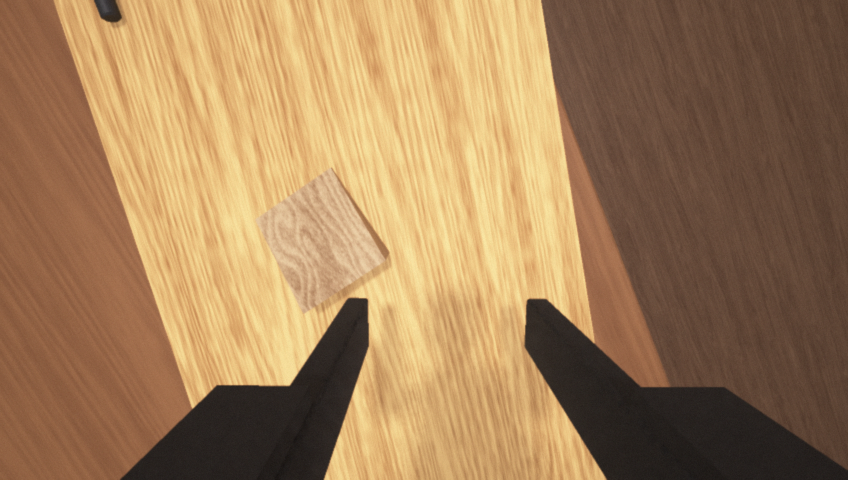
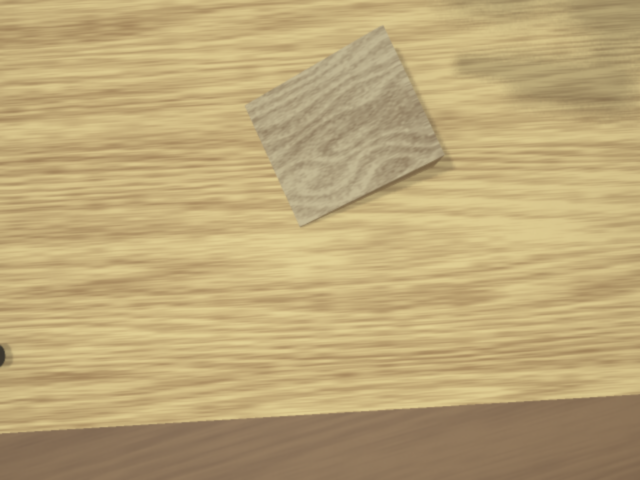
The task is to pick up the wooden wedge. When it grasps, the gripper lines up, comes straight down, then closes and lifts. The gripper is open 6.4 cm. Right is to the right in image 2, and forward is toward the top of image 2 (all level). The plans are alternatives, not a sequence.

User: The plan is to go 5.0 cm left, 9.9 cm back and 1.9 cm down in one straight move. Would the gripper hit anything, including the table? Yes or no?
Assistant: No

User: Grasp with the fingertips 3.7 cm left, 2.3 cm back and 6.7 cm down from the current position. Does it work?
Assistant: No.
